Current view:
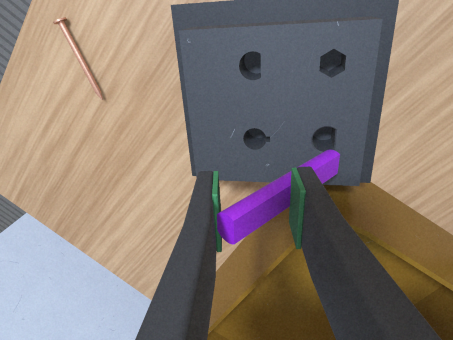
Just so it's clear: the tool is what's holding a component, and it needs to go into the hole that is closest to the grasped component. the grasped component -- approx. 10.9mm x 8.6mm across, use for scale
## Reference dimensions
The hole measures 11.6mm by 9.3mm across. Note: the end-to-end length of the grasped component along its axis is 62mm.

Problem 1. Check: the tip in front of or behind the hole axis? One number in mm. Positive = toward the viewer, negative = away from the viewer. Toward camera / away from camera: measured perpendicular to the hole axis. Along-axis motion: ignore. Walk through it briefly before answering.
Tip at [332, 161], hole at [326, 140]
Gap along the axis ≈ 5.1 mm
Pushed straight in, it lands at [331, 156]
Its miss has a component of 17.3 px away from the viewer
Scale that way ≈ 2.1 px/mm
Offset = 17.3 / 2.1 = 8.2 mm
Final answer: -8.2

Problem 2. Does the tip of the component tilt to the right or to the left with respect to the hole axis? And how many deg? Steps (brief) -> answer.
Tip at [332, 161]
50 mm back along its center line: [253, 211]
If it were straight, that would be at [346, 236]
The difference has a component of 88.8 px to the left
At about 3.23 px/mm, that's 88.8 / 3.23 = 27.5 mm
Its rear end leans asin(27.5 / 50) = 33° that way, so its tip points to the right
Final answer: 33° right

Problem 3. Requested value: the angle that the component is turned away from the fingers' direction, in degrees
46

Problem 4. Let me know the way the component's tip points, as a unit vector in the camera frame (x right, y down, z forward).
[0.72, -0.35, 0.60]

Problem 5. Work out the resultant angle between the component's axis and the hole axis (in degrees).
35
